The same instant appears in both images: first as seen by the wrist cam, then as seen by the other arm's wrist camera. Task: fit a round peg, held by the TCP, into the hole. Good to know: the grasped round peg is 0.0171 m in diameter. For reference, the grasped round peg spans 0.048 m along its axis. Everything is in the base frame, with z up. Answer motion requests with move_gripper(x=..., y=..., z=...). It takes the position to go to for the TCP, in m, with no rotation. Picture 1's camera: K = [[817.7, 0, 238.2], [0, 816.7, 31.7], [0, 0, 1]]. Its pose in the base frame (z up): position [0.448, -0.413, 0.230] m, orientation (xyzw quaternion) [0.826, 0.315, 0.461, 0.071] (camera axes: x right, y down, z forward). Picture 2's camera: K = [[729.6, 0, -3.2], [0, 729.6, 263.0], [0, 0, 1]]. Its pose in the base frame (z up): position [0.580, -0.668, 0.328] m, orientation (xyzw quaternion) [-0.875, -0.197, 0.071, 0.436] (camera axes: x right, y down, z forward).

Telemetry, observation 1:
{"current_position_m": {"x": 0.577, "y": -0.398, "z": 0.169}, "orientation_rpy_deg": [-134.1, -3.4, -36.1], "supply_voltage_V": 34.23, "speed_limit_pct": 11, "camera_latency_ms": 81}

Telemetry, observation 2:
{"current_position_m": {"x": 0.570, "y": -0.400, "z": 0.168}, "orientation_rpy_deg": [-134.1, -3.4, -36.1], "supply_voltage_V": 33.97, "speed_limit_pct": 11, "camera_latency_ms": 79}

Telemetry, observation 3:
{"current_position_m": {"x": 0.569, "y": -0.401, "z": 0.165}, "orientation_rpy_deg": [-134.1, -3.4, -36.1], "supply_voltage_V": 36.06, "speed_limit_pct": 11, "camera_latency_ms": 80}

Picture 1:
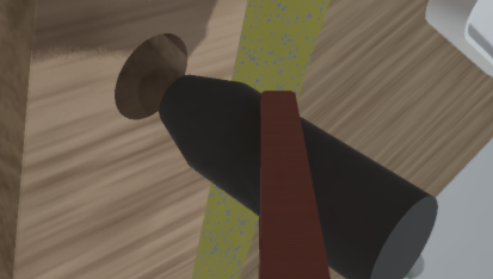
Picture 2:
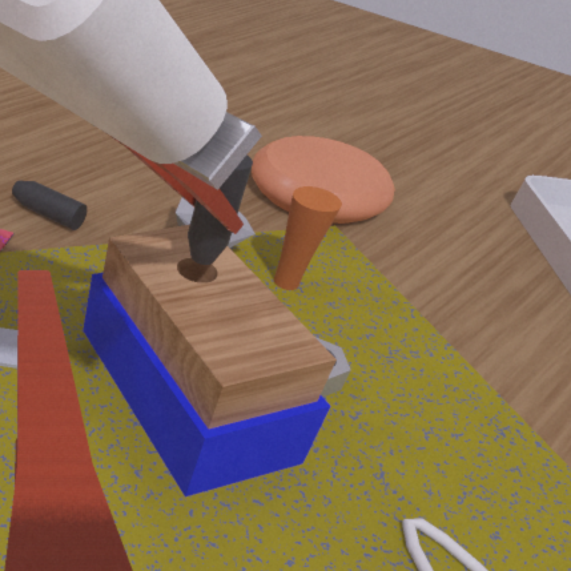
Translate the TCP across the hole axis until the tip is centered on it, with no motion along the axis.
move_gripper(x=0.568, y=-0.400, z=0.165)

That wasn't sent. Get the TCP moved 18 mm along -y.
move_gripper(x=0.569, y=-0.419, z=0.165)
